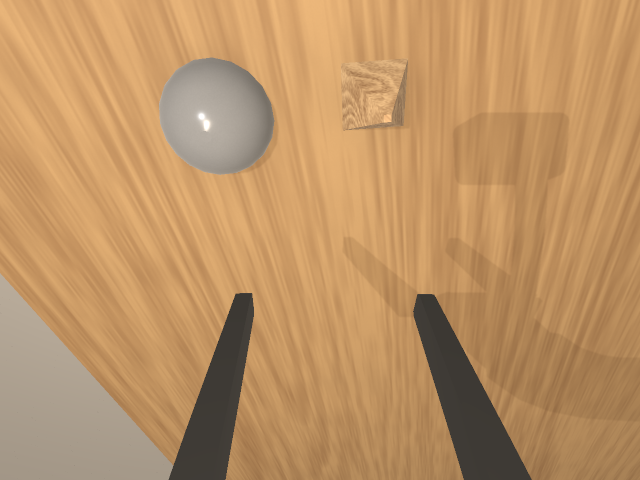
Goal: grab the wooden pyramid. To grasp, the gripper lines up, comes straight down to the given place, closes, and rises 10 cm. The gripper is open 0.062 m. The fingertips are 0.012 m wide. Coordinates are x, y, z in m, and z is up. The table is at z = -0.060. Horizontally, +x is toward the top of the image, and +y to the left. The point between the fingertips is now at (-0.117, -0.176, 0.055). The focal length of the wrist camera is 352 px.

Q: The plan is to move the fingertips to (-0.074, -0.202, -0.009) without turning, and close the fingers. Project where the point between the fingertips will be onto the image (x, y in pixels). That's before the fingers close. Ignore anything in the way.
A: (384, 137)

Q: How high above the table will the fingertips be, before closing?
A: 0.051 m

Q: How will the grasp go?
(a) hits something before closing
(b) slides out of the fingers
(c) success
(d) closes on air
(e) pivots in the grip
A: d
